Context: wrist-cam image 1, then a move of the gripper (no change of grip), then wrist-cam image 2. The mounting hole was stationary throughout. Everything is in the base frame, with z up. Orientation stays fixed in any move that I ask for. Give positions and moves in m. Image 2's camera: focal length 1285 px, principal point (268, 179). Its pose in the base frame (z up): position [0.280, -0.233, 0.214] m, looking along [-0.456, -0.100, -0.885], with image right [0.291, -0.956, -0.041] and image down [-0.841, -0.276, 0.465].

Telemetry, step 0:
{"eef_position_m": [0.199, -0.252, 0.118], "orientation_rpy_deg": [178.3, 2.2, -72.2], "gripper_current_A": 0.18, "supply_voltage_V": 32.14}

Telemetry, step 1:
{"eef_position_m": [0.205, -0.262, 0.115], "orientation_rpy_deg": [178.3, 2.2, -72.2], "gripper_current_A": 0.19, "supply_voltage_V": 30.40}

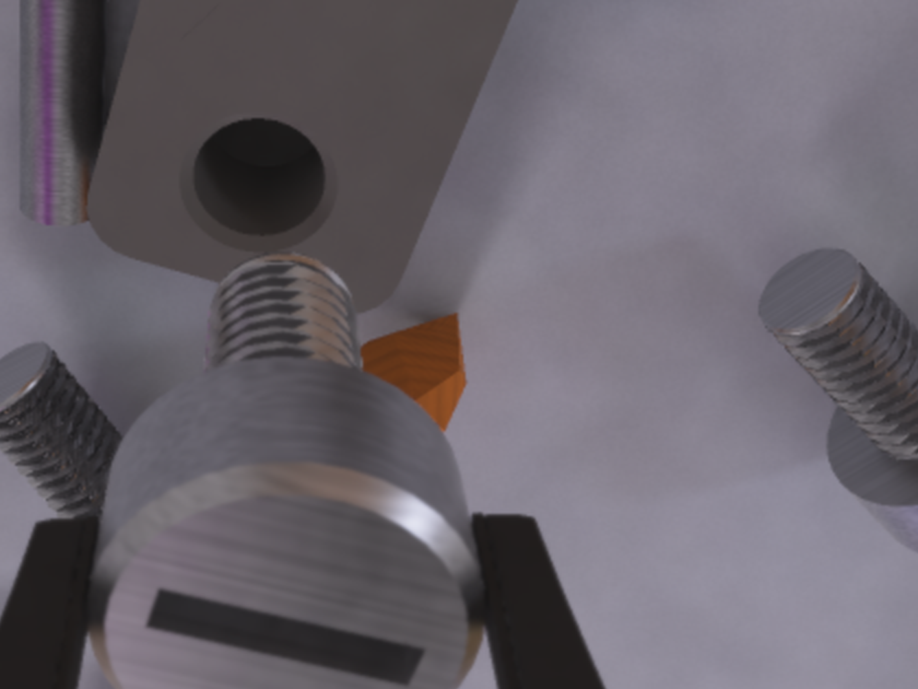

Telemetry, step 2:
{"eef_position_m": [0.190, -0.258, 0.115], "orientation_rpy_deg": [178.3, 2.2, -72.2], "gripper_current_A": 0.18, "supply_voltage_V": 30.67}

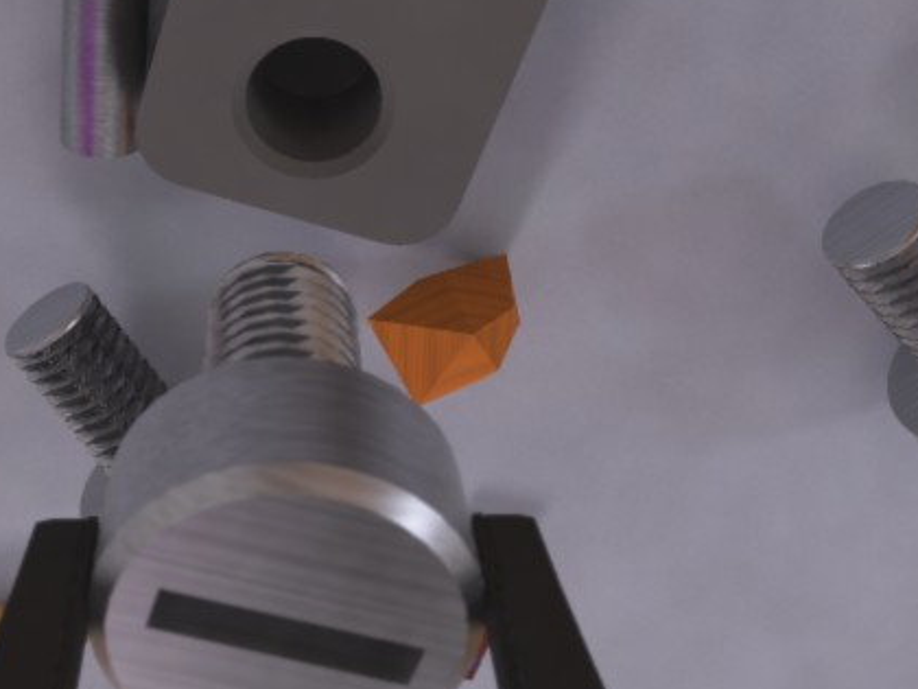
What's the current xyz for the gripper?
[0.190, -0.258, 0.115]

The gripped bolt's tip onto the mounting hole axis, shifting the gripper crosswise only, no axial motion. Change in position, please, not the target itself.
[0.014, 0.001, 0.000]

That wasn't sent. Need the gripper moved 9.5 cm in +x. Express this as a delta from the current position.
[0.095, 0.000, 0.000]

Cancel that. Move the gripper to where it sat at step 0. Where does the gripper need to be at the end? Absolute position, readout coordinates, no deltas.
[0.199, -0.252, 0.118]
